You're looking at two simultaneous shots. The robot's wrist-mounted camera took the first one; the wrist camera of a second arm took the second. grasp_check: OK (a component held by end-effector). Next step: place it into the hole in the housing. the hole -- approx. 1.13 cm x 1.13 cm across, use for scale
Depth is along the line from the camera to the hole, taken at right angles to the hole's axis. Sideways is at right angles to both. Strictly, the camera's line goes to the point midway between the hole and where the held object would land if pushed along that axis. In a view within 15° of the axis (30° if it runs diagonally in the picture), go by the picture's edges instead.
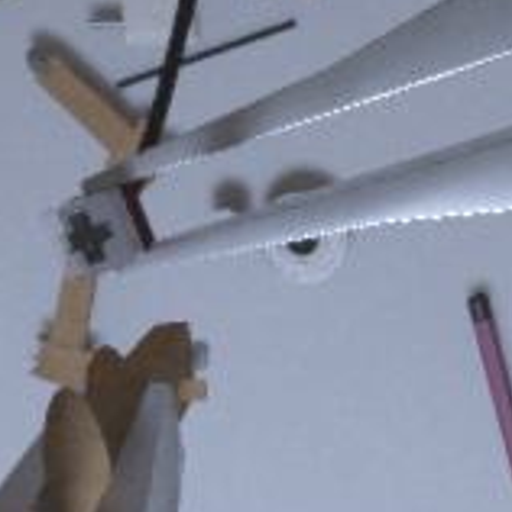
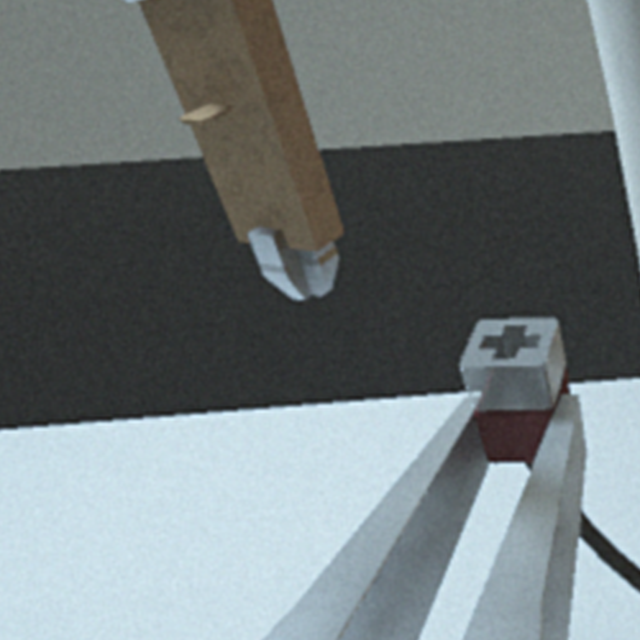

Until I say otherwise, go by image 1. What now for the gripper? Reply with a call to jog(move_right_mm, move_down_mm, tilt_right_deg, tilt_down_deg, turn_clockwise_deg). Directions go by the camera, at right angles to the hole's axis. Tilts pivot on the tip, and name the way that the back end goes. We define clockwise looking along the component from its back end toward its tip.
jog(-23.5, -17.7, 1, 0, -16)
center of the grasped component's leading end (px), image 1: (185, 345)
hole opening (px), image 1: (87, 238)
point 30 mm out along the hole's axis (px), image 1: (47, 267)
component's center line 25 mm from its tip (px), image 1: (159, 383)
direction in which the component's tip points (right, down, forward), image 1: [0.01, -0.31, 0.95]
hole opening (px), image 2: (510, 341)
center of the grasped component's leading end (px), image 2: (310, 290)
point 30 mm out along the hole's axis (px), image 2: (475, 193)
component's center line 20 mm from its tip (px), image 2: (266, 168)
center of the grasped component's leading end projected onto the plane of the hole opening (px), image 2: (353, 399)
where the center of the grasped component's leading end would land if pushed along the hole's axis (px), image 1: (202, 318)
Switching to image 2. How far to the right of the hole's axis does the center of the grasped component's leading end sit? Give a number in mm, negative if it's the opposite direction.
-29
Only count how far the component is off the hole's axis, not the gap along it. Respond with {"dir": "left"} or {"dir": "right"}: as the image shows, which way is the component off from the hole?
{"dir": "left"}
